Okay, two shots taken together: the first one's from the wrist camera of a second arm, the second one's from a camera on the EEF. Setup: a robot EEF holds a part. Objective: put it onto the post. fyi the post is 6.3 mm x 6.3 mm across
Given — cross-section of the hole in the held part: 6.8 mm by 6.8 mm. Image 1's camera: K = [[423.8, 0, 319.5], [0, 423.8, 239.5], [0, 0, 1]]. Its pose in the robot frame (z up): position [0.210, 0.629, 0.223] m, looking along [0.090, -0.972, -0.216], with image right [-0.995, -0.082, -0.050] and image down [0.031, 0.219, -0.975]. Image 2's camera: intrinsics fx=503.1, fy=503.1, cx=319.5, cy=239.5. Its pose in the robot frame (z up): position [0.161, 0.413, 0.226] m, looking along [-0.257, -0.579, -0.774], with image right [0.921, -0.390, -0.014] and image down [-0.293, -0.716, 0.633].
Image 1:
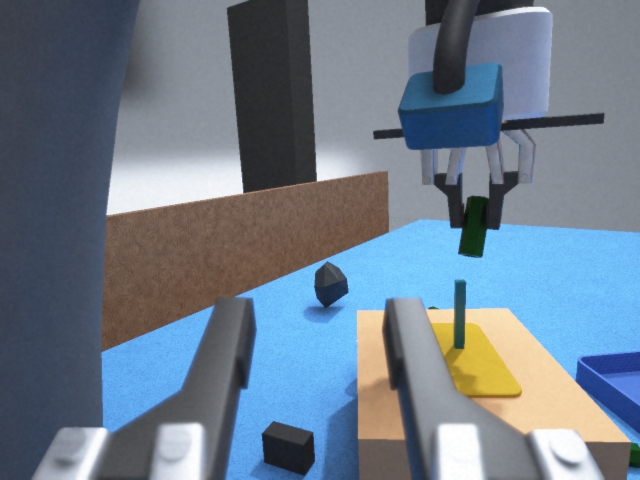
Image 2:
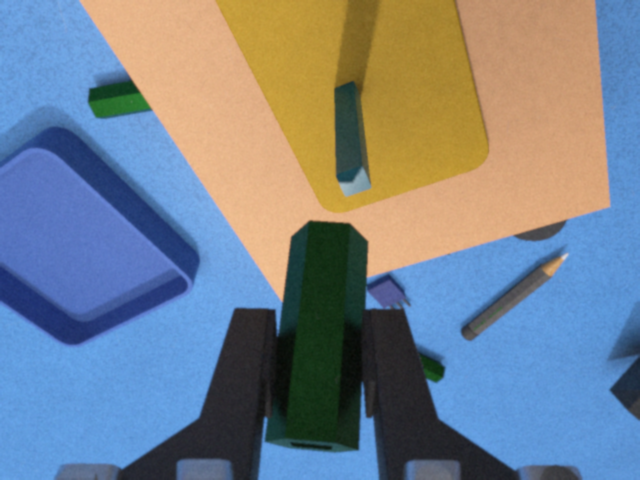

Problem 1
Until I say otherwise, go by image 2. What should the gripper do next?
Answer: Swing the part's rear end 5° right and 22° closer to the camera, pivoting on its leading end. Turn it 23° counterclockwise, as seen from its rear end. Shift the part 5.4 mm right and 2.1 mm closer to the camera. Then guide it straight on.

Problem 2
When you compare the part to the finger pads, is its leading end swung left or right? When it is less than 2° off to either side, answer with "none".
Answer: right

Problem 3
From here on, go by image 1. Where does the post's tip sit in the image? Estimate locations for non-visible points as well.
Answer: [460, 280]

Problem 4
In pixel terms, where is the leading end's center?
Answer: [469, 255]

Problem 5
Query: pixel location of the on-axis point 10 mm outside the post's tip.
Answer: [460, 266]

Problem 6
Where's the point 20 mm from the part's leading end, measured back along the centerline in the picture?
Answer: [474, 226]

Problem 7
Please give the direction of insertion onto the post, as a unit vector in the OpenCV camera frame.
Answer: [0.05, 0.98, 0.22]

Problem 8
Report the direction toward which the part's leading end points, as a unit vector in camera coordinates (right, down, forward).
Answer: [-0.19, 0.98, -0.09]

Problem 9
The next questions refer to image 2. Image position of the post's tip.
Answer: [353, 181]

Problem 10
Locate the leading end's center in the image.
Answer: [329, 237]

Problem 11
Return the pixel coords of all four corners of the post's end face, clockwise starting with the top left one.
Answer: [334, 174], [362, 165], [371, 188], [345, 197]

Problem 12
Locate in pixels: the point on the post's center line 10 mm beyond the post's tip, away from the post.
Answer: [355, 208]

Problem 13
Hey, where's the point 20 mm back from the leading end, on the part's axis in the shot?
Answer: [321, 335]

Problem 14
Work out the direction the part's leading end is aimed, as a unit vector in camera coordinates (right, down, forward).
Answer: [0.09, -0.88, 0.47]

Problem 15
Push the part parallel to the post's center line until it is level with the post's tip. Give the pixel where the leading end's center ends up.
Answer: [329, 190]

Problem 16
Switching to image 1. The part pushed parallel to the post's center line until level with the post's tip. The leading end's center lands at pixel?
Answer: [469, 280]
